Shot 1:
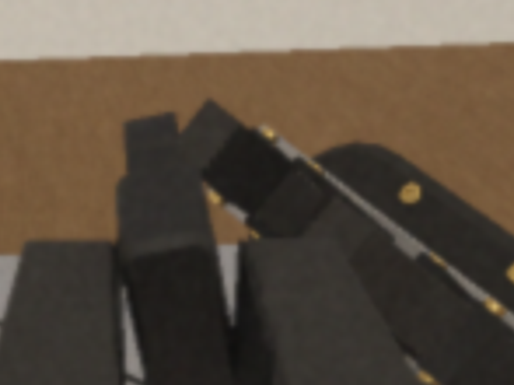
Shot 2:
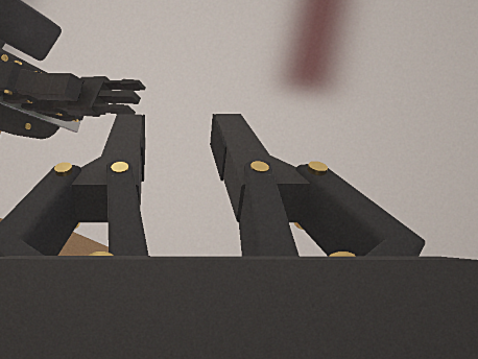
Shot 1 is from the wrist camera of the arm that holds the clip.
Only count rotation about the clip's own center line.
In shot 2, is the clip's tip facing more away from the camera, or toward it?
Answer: Toward
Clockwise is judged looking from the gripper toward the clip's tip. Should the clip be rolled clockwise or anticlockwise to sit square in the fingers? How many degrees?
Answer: 12° clockwise
